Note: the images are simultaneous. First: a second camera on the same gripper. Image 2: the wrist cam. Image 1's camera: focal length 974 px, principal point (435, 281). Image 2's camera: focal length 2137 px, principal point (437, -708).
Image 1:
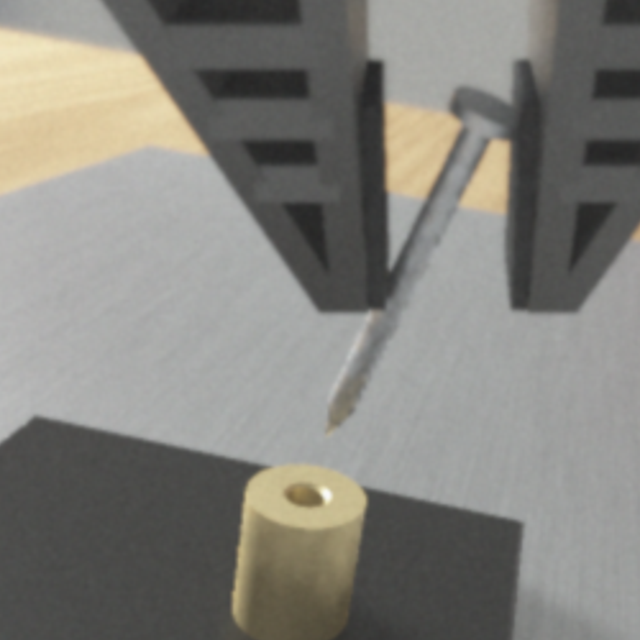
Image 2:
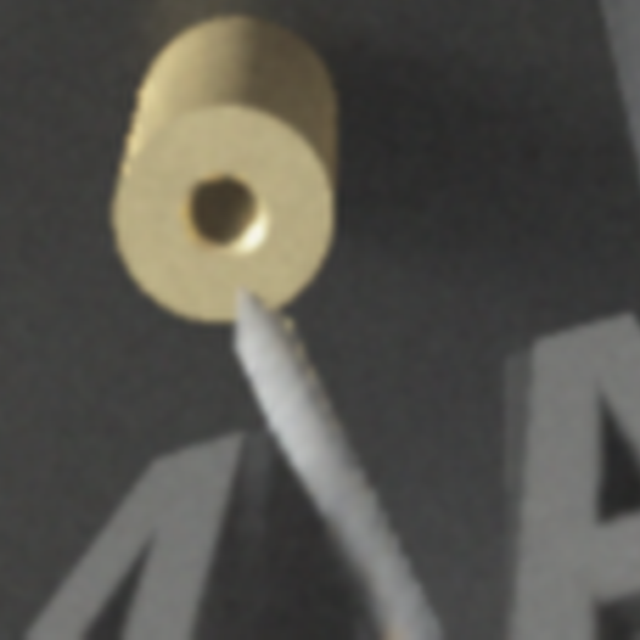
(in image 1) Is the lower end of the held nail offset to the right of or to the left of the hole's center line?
right
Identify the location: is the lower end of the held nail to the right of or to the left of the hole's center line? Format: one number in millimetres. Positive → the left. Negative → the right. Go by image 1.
-1
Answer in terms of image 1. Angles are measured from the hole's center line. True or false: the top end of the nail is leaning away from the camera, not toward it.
False
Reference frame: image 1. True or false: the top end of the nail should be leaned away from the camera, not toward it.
True
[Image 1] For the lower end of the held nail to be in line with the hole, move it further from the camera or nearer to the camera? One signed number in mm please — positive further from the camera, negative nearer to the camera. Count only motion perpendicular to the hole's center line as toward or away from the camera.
1
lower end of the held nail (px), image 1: (326, 435)
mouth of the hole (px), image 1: (306, 494)
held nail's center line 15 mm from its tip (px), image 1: (402, 281)
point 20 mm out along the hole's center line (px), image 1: (340, 252)
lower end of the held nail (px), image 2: (243, 290)
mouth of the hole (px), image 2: (223, 214)
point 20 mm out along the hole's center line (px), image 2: (184, 480)
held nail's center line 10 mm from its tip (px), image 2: (317, 449)
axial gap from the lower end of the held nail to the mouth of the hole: 6 mm
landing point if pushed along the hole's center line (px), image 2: (251, 225)
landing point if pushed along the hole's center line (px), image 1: (317, 502)
